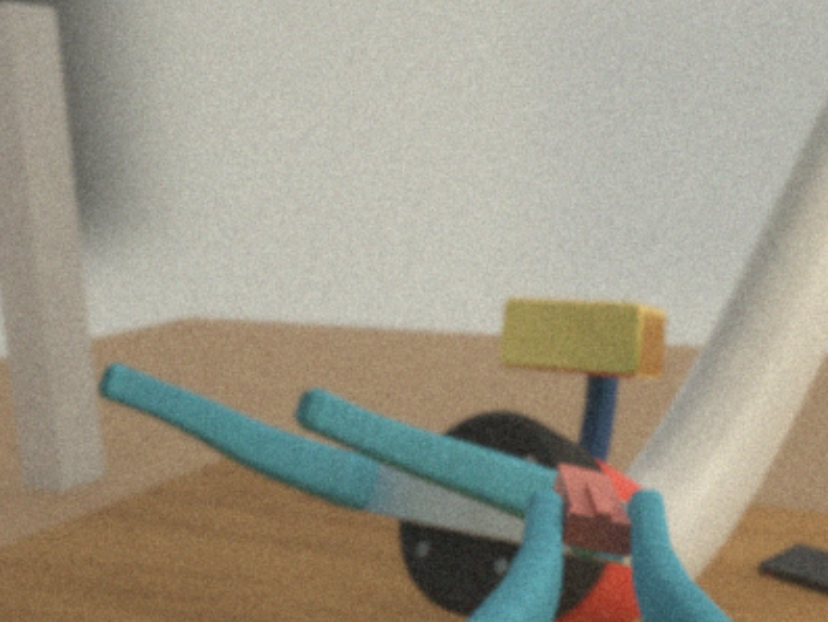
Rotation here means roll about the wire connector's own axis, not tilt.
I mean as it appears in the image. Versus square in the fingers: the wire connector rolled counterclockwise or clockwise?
Clockwise
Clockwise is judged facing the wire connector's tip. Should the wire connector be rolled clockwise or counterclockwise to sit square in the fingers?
Clockwise
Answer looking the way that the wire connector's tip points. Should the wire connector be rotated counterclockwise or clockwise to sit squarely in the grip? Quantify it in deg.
Counterclockwise, 16°
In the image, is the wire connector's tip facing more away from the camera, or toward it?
Away
